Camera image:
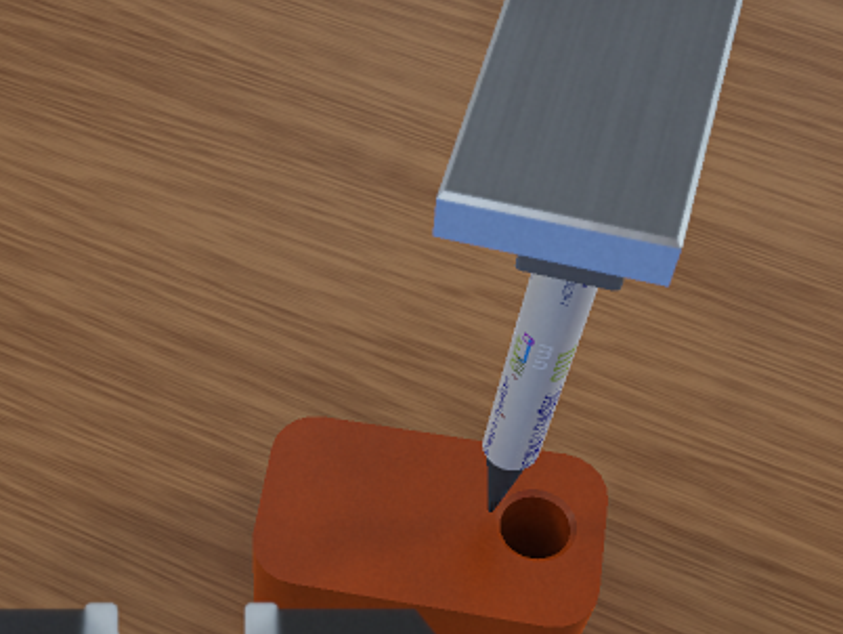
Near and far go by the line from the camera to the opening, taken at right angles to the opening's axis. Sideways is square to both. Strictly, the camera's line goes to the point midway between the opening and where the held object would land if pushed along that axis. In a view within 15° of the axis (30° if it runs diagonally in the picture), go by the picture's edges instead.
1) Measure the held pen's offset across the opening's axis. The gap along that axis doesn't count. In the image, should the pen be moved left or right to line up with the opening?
Right
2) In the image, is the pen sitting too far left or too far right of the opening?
Left
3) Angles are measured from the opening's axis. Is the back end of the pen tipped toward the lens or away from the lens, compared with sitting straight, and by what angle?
Away from the lens, 3°
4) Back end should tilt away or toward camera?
toward
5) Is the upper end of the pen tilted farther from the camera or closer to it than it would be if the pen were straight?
farther
